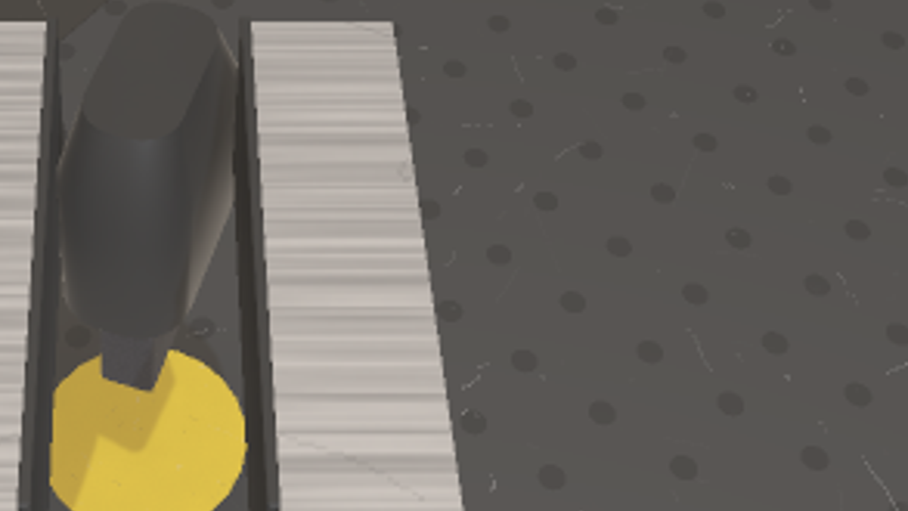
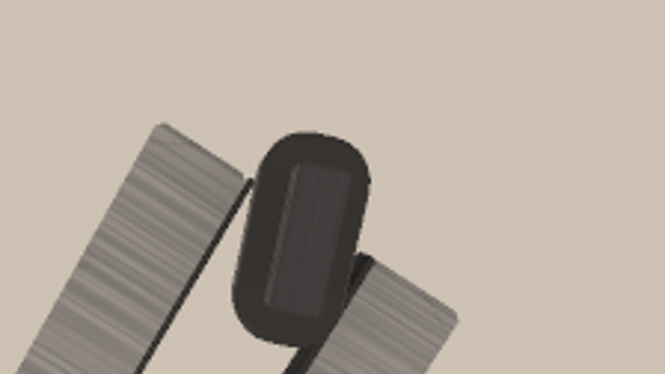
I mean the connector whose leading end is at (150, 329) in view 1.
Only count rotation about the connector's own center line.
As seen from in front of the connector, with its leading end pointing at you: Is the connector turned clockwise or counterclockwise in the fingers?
Counterclockwise
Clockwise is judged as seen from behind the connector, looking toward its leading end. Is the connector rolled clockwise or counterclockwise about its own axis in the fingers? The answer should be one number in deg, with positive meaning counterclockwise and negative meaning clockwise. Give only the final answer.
-19
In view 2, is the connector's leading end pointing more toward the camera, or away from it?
Toward
